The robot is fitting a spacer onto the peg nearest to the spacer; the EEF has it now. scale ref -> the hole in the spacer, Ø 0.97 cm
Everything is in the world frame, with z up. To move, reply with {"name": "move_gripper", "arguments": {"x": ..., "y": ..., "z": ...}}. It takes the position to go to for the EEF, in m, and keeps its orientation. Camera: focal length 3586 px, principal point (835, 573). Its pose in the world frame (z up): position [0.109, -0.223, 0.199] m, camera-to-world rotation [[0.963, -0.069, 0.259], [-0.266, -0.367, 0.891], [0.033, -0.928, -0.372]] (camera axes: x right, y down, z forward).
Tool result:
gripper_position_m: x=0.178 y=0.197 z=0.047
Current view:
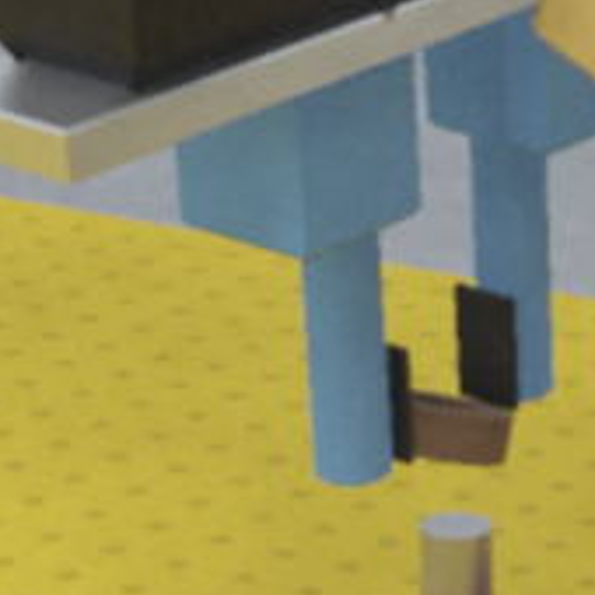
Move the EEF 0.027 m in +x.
{"name": "move_gripper", "arguments": {"x": 0.205, "y": 0.197, "z": 0.047}}
